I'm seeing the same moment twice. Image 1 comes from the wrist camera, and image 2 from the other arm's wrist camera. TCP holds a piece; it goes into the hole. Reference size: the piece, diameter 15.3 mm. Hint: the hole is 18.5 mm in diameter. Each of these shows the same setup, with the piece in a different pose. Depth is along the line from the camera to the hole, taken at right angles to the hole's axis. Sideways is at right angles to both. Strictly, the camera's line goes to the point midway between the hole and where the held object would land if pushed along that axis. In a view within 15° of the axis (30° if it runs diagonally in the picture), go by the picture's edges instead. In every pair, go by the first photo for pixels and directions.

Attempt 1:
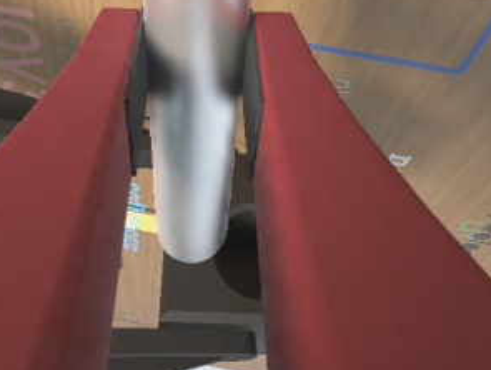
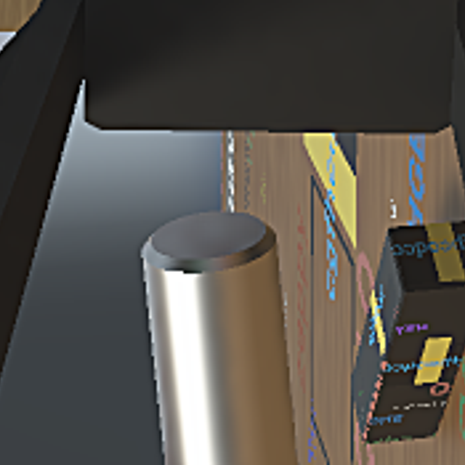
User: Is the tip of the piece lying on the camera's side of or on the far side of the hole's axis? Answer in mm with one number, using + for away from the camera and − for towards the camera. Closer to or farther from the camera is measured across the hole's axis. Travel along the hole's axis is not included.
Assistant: -6.1

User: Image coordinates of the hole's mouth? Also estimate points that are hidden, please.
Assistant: (255, 248)

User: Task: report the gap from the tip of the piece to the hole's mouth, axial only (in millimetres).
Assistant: 14.0 mm

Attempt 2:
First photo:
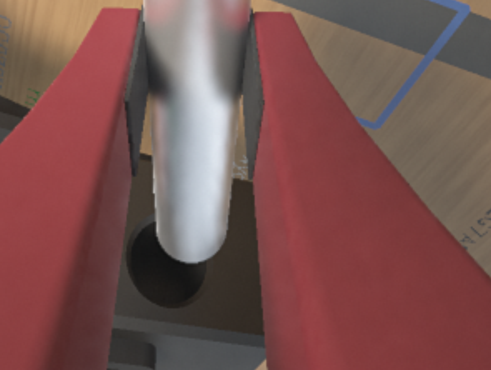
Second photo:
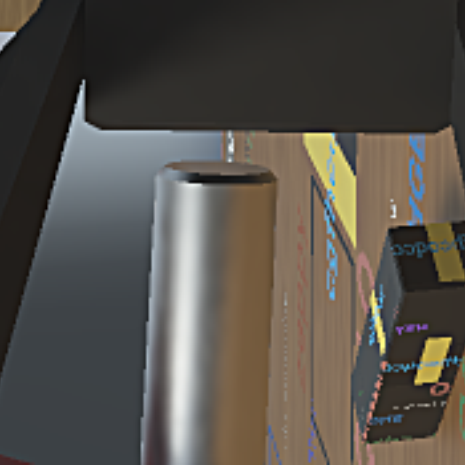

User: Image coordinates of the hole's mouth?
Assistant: (170, 256)

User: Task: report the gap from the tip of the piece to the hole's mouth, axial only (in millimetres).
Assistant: 13.4 mm

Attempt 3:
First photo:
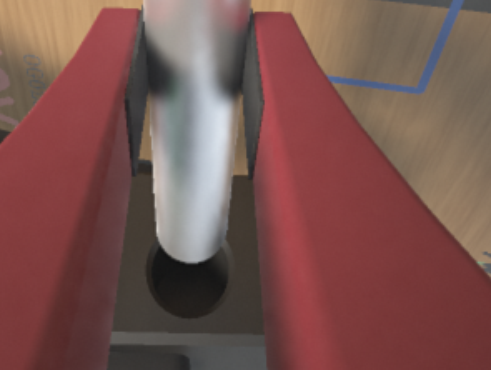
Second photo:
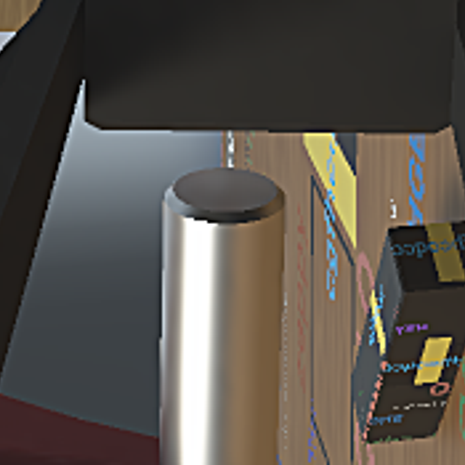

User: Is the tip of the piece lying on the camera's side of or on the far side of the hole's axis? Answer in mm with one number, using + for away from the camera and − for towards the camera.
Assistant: 1.0

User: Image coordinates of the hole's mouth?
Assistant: (190, 266)

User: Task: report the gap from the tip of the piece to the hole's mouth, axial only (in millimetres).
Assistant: 15.8 mm

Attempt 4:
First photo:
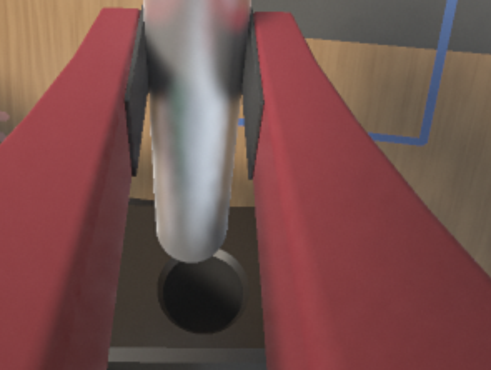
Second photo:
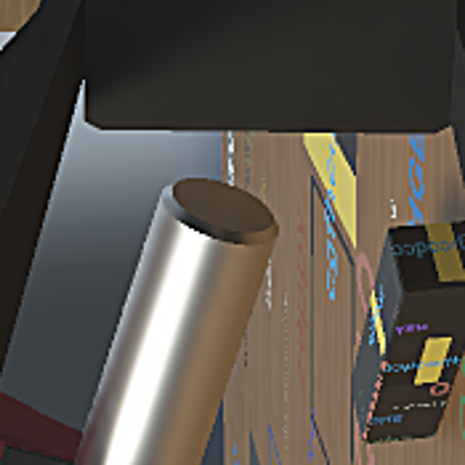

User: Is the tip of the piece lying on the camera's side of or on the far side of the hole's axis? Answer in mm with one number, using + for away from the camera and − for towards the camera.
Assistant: 0.6

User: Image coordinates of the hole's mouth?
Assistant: (203, 286)

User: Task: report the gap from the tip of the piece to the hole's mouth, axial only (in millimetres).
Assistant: 16.5 mm
